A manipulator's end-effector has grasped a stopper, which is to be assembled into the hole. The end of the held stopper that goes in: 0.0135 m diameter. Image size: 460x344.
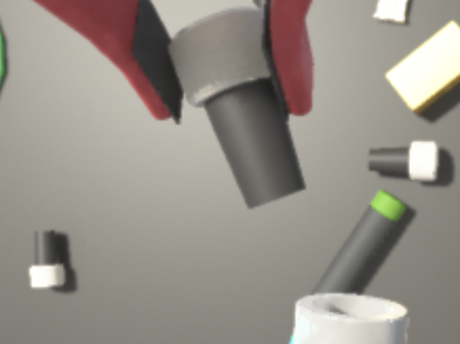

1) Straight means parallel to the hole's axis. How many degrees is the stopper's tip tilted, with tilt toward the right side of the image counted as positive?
23.3°
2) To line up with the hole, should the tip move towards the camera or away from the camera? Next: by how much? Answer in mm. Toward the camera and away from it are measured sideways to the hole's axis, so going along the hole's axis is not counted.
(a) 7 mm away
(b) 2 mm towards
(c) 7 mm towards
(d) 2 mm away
c
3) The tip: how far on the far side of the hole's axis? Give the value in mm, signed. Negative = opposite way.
+7
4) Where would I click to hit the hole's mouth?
(352, 305)
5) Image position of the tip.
(277, 198)
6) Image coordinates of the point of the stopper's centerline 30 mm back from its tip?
(221, 42)
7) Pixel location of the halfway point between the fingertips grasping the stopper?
(234, 93)
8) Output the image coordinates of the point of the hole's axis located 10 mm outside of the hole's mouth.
(356, 249)
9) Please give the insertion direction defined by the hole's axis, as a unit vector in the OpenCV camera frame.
[-0.06, 0.99, 0.12]
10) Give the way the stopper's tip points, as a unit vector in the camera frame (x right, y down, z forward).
[0.34, 0.94, 0.05]
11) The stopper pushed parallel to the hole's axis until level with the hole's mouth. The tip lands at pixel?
(271, 291)
